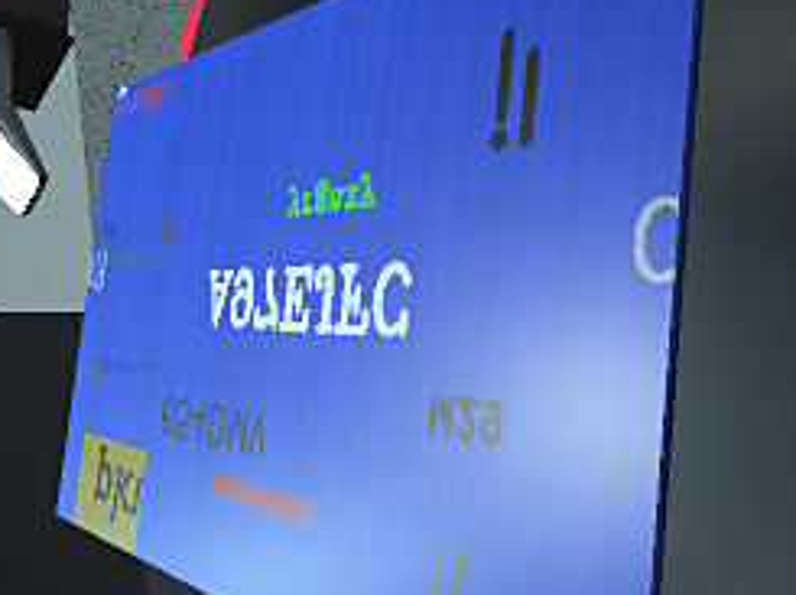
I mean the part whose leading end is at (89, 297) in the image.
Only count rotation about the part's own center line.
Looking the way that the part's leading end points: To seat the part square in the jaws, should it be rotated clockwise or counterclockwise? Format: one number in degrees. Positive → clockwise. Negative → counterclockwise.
-8
